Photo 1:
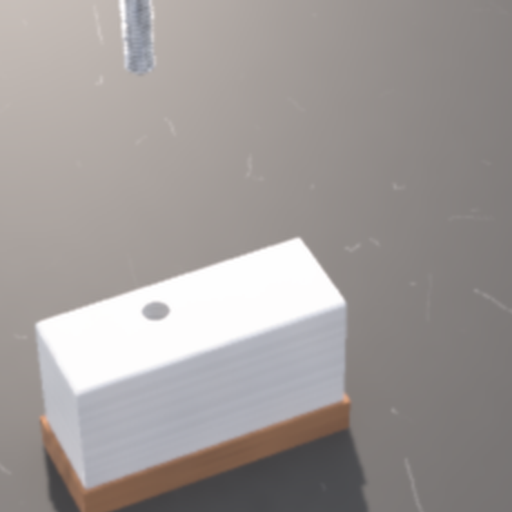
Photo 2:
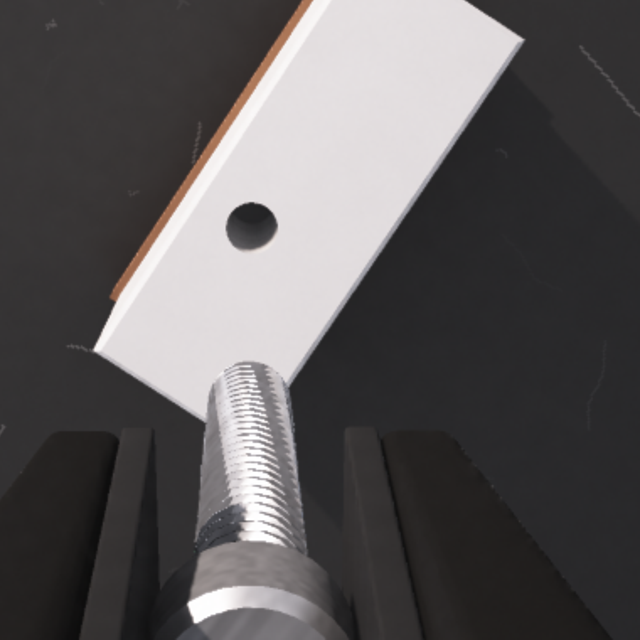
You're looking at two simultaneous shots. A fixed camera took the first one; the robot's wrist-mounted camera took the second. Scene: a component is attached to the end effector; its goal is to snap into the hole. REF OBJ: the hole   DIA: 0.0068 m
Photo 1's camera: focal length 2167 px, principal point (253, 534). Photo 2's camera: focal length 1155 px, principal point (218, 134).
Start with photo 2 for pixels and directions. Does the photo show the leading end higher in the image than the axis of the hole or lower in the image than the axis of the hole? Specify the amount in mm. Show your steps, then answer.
Leading end at (249, 399), hole at (251, 228)
Gap along the axis ≈ 67.0 mm
Pushed straight in, it lands at (251, 229)
Its miss has a component of 1.5 px toward the bottom of the picture
Scale that way ≈ 7.59 px/mm
Offset = 1.5 / 7.59 = 0.2 mm
Final answer: lower, 0.2 mm
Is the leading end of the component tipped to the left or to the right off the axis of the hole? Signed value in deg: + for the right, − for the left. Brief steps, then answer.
Leading end at (249, 399)
30 mm back along its center line: (250, 614)
If it were straight, that would be at (247, 611)
The difference has a component of 3.9 px to the right
At about 21.56 px/mm, that's 3.9 / 21.56 = 0.2 mm
Its back end leans asin(0.2 / 30) = 0° that way
Final answer: 0
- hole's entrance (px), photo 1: (155, 311)
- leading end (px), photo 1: (140, 65)
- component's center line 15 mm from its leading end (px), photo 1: (136, 2)
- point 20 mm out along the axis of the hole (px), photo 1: (151, 243)
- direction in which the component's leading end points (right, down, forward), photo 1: [0.01, 0.64, 0.77]
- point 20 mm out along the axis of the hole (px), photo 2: (251, 260)
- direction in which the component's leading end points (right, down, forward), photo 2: [0.02, -0.11, 0.99]
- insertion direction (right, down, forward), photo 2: [0.03, -0.10, 0.99]
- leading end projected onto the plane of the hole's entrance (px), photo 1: (154, 311)
